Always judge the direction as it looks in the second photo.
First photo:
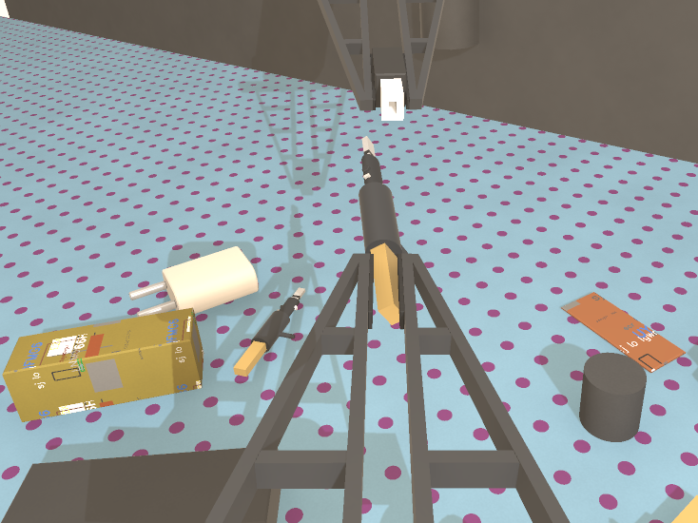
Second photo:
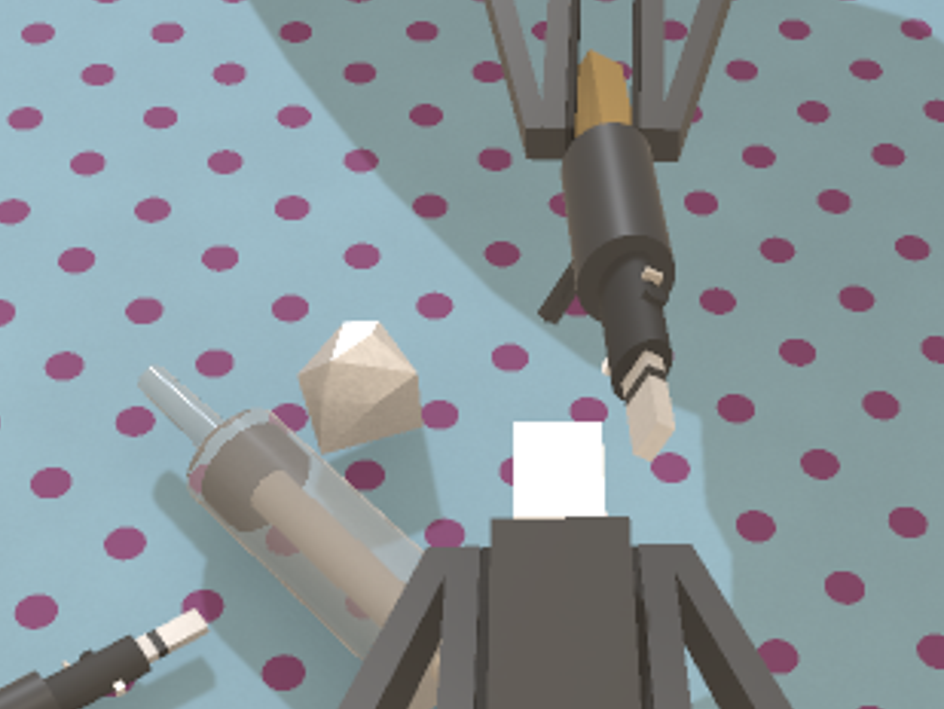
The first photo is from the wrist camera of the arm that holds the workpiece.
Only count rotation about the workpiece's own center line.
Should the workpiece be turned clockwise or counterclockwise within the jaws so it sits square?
Counterclockwise

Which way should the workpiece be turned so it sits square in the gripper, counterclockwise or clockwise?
Counterclockwise
